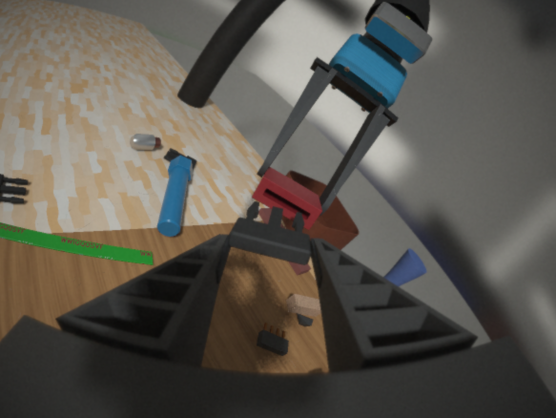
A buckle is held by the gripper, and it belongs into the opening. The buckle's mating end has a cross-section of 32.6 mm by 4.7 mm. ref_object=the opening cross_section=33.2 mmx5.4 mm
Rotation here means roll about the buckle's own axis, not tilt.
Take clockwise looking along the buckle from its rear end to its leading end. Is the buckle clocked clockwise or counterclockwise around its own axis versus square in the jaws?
clockwise
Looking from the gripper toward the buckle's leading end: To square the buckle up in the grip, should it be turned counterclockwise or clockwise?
counterclockwise
